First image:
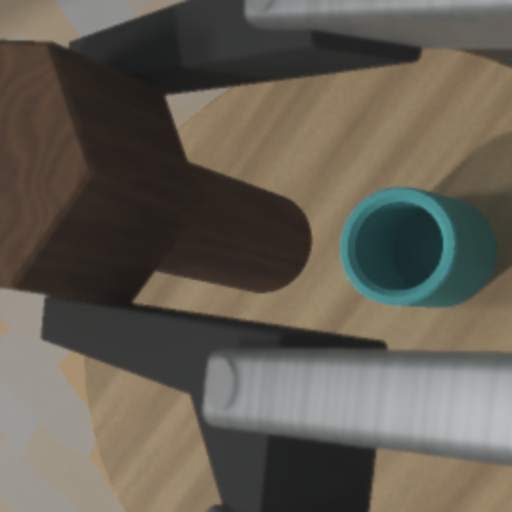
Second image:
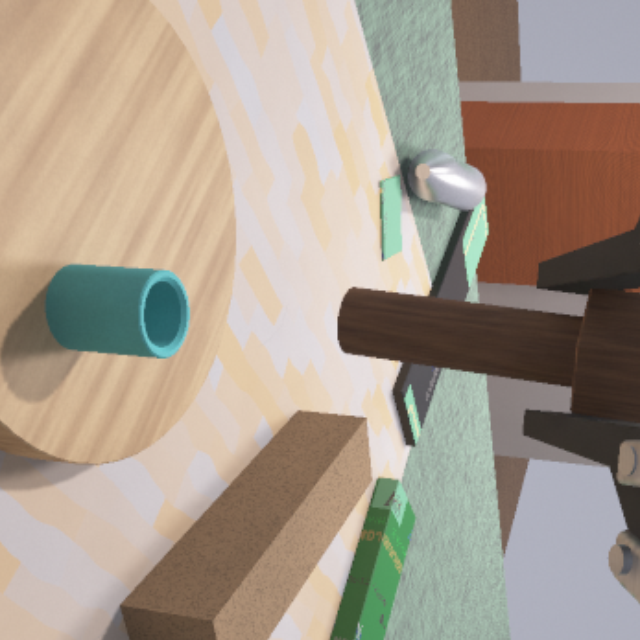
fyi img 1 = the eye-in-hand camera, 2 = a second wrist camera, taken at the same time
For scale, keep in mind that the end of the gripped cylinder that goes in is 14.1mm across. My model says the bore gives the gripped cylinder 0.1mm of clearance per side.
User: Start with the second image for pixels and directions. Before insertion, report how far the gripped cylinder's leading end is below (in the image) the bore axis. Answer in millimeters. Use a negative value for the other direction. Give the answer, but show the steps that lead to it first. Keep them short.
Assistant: Tip at (350, 320), bore at (166, 314)
Gap along the axis ≈ 40.3 mm
Pushed straight in, it lands at (180, 307)
Its miss has a component of 8.2 px toward the top of the picture
Scale that way ≈ 4.61 px/mm
Offset = 8.2 / 4.61 = 1.8 mm
Final answer: -1.8
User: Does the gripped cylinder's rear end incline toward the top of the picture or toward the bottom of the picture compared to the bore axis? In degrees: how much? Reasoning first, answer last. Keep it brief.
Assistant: Tip at (350, 320)
50 mm back along its center line: (587, 353)
If it were straight, that would be at (589, 338)
The difference has a component of 14.9 px toward the bottom of the picture
At about 5.12 px/mm, that's 14.9 / 5.12 = 2.9 mm
Its rear end leans asin(2.9 / 50) = 3° that way, so its tip points toward the top of the picture
Final answer: down, 3 degrees
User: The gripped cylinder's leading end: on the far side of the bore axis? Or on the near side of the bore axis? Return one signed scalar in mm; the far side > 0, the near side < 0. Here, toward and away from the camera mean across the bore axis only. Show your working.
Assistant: The second image: tip at (350, 320), bore at (166, 314)
The first image: tip at (263, 243), bore at (396, 245)
Let g be the gap along the axis, d the offset away from the second image's camera, and s the offset downward in the second image
s ≈ -1.8 mm
In the second image it looks 36.6 mm out along the axis: 0.84 g + 0.55 d = 36.6
In the first image it looks 17.6 mm out along the axis: 0.32 g + 0.94 d + 0.12 s = 17.6
Solving: g = 40.1 mm, d = 5.3 mm
Final answer: 5.3
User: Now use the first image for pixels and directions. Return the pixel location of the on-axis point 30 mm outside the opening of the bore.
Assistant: (327, 235)
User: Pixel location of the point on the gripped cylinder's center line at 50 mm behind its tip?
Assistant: (90, 193)
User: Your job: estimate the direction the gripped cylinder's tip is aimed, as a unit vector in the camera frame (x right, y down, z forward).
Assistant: [0.57, 0.05, 0.82]
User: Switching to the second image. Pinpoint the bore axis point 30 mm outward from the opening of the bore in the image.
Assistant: (294, 324)
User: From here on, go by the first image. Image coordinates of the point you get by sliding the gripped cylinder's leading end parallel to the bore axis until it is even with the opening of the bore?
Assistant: (364, 256)
